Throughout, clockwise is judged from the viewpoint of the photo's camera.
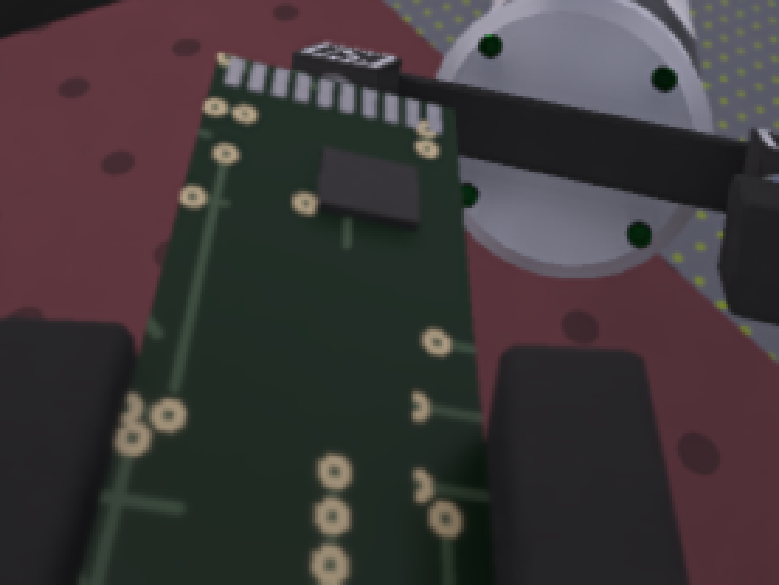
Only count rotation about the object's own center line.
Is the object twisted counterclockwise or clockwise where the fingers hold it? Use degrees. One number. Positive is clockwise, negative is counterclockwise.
+14
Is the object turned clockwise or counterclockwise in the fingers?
clockwise
